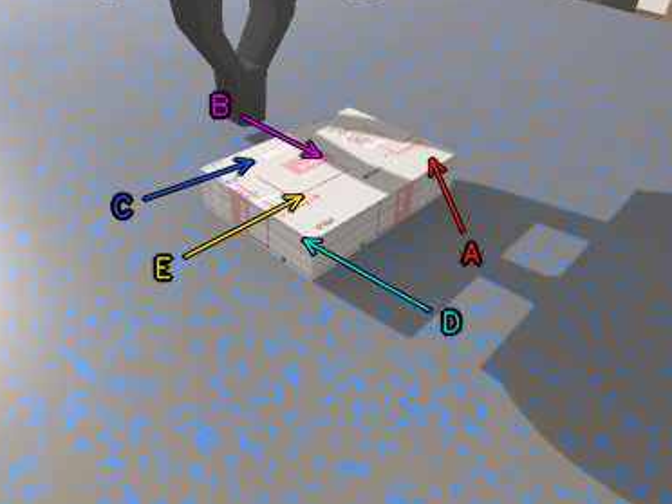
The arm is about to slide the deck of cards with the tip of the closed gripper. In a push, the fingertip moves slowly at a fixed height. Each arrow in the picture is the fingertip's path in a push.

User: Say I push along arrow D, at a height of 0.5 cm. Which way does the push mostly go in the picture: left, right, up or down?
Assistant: left

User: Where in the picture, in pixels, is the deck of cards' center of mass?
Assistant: (334, 178)

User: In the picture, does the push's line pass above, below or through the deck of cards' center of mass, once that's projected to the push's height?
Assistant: Below it

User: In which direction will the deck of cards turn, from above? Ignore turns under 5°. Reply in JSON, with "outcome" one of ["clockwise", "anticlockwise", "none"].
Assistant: {"outcome": "clockwise"}
